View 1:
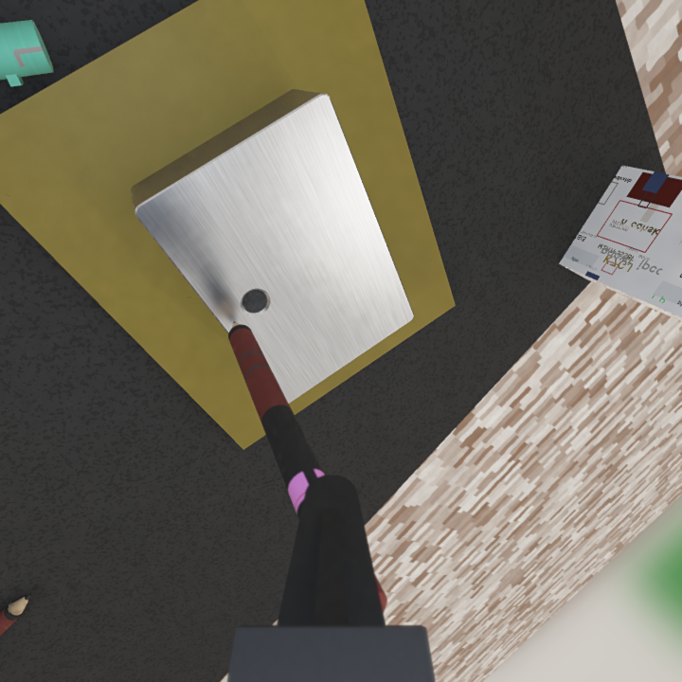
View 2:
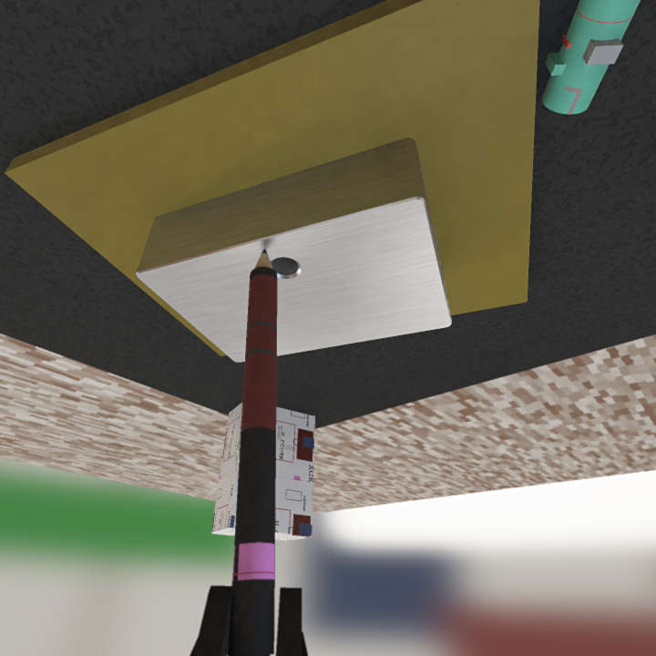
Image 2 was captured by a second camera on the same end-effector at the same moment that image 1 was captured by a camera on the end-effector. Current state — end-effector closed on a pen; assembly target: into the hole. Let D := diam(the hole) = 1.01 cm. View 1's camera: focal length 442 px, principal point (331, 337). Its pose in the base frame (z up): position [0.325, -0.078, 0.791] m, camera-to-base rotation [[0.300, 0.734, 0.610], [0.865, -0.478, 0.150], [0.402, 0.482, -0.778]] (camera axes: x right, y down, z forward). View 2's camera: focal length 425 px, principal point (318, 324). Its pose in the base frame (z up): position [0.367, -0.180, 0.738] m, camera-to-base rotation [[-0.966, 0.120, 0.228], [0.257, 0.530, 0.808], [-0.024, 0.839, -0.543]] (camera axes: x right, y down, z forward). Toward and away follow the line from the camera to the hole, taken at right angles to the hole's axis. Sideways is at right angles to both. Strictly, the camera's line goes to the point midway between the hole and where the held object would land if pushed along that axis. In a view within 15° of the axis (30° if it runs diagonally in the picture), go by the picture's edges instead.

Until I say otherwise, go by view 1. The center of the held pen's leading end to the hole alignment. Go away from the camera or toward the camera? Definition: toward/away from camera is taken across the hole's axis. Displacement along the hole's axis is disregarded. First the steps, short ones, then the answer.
View 1: leading end at (234, 322), hole at (255, 302)
View 2: leading end at (264, 249), hole at (284, 268)
Let g be the gap along the axis, d the offset away from view 1's camera, and s the offset to the right in view 1
s ≈ -10.9 mm
In view 1 it looks 2.3 mm out along the axis: 0.49 g + 0.87 d + 0.05 s = 2.3
In view 2 it looks -5.5 mm out along the axis: 0.76 g + 0.25 d + 0.59 s = -5.5
Solving: g = 0.2 mm, d = 3.2 mm
Answer: Toward

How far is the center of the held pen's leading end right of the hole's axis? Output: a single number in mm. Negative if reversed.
-10.9

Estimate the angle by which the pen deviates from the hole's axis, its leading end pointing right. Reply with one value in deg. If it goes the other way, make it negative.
1

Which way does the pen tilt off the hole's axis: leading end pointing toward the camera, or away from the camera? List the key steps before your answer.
If it were straight, the pen would be seen about 31° from end-on
It's seen about 26° from end-on
Its back end leans 31 - 26 = 5° toward the camera, so its leading end points away from the camera
Answer: Away
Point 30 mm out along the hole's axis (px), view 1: (279, 340)
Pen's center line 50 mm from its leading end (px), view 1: (265, 390)
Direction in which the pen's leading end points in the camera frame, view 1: [-0.36, -0.43, 0.83]
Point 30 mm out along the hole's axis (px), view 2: (278, 340)
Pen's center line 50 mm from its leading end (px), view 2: (260, 382)
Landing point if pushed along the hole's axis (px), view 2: (264, 249)
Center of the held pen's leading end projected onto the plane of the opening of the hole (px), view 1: (234, 322)
